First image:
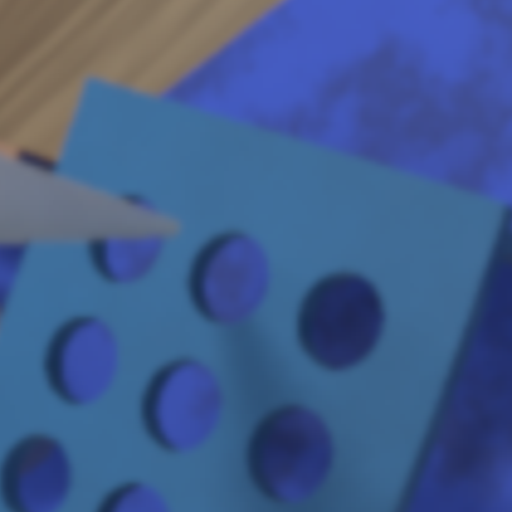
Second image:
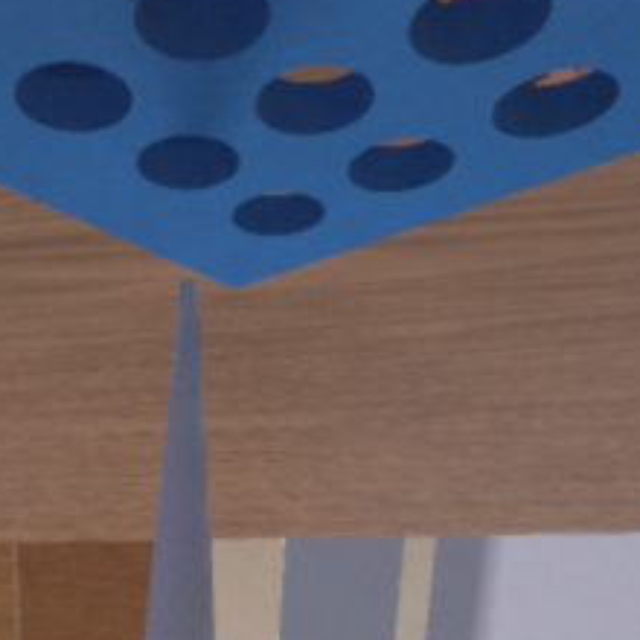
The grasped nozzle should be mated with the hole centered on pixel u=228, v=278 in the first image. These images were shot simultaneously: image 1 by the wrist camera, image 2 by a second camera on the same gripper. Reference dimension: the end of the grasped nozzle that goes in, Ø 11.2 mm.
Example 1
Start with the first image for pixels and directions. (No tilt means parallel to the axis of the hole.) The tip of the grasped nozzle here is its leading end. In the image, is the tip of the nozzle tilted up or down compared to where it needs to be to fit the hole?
up

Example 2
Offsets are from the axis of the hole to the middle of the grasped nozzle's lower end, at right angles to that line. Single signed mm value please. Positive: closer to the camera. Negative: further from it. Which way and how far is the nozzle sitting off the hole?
-4.7

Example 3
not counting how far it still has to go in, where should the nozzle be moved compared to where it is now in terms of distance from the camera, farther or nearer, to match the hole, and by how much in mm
nearer, 4.7 mm

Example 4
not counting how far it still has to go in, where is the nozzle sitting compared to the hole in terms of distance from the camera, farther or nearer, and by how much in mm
farther, 4.7 mm

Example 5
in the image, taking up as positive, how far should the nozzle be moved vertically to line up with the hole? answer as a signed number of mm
-4.1 mm

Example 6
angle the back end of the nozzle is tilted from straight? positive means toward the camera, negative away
+5°

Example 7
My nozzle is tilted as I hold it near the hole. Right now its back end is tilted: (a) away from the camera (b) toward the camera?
b
